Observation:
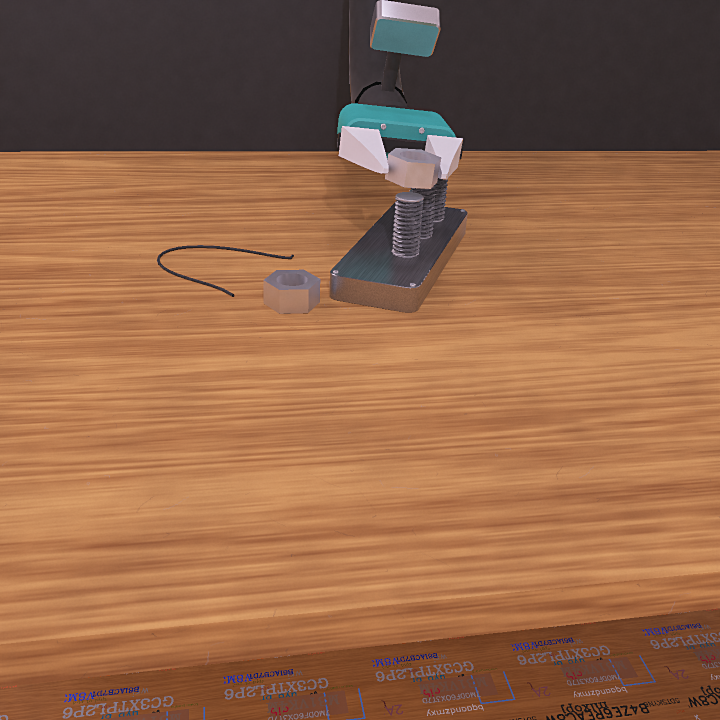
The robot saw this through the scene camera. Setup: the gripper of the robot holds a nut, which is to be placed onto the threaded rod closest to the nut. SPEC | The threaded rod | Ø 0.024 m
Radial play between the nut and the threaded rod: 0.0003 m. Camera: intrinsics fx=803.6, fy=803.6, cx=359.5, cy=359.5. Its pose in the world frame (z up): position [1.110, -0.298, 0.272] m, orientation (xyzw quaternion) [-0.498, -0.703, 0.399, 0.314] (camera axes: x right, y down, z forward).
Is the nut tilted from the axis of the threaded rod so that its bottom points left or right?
Left

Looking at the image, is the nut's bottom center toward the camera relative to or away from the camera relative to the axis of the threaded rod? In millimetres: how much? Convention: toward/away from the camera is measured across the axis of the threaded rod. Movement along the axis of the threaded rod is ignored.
Can't tell exactly from this view: somewhere between 5.0 mm toward and 6.0 mm away. I'd look again from closer, or from another side.

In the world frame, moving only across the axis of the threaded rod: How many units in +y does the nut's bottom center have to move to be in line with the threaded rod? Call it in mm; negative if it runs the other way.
-0.8

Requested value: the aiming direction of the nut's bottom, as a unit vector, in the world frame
[0.02, -0.08, -1.00]

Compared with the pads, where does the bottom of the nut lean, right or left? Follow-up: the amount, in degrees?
0°

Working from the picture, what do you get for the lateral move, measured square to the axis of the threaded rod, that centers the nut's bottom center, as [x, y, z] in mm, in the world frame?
[-2.5, -0.8, 0.0]
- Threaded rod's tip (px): [409, 195]
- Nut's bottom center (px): [411, 180]
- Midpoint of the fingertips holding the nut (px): [415, 173]
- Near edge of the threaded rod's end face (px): [409, 200]
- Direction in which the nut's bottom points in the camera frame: [-0.13, 0.86, 0.49]
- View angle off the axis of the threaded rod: 73°
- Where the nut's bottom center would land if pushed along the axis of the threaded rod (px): [409, 196]
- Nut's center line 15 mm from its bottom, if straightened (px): [412, 162]
